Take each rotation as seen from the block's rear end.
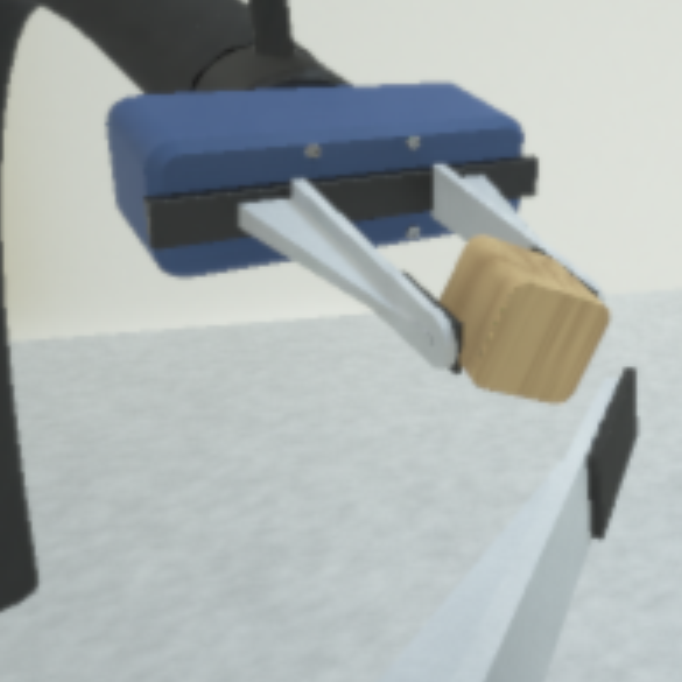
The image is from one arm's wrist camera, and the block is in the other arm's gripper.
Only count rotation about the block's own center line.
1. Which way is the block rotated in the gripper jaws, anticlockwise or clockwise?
Anticlockwise

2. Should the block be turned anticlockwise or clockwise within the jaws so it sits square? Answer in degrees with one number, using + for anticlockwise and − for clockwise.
-25
